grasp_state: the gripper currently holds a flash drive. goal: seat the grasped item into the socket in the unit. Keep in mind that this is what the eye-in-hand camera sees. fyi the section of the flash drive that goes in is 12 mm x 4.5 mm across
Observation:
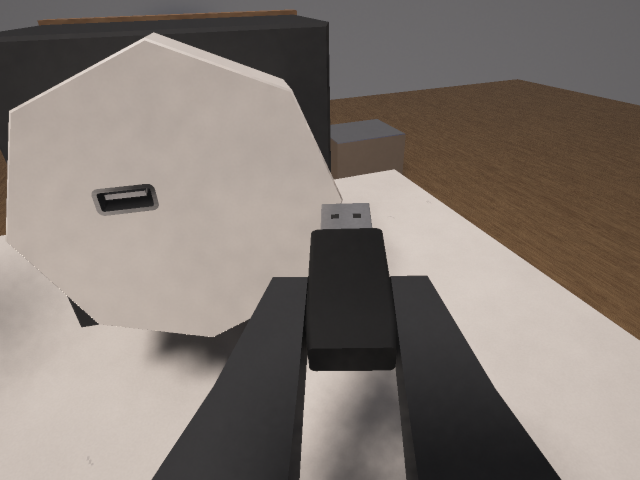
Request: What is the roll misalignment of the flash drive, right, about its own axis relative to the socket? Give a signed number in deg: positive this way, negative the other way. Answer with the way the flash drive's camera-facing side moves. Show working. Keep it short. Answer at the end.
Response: Across its tip, its midline runs from x=321, y=210 to x=369, y=209
Matched to the socket, that would run from x=321, y=210 to x=368, y=210
So it's rolled about 2° left
=> -2

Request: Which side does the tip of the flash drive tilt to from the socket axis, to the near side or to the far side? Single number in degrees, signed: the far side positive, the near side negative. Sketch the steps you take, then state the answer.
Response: Tip at x=345, y=210
30 mm back along its center line: x=349, y=297
If it were straight, that would be at x=387, y=279
The difference has a component of 17.9 px to the far side
At about 4.13 px/mm, that's 17.9 / 4.13 = 4.3 mm
Its rear end leans asin(4.3 / 30) = 8° that way, so its tip points to the near side
=> -8

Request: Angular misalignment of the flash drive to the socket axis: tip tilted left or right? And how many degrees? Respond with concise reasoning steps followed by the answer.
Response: Tip at x=345, y=210
30 mm back along its center line: x=349, y=297
If it were straight, that would be at x=387, y=279
The difference has a component of 34.6 px left
At about 4.95 px/mm, that's 34.6 / 4.95 = 7.0 mm
Its rear end leans asin(7.0 / 30) = 13° that way, so its tip points right
=> 13° right

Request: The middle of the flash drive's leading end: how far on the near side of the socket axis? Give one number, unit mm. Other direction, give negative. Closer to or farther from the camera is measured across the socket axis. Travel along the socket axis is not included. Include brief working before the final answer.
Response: Tip at x=345, y=210, socket at x=125, y=199
Gap along the axis ≈ 11.4 mm
Pushed straight in, it lands at x=334, y=192
Its miss has a component of 7.4 px to the far side
Scale that way ≈ 3.49 px/mm
Offset = 7.4 / 3.49 = 2.1 mm
=> -2.1
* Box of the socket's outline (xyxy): [95, 187, 154, 212]
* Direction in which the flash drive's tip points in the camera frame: [0.02, -0.63, 0.78]
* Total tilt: 16°
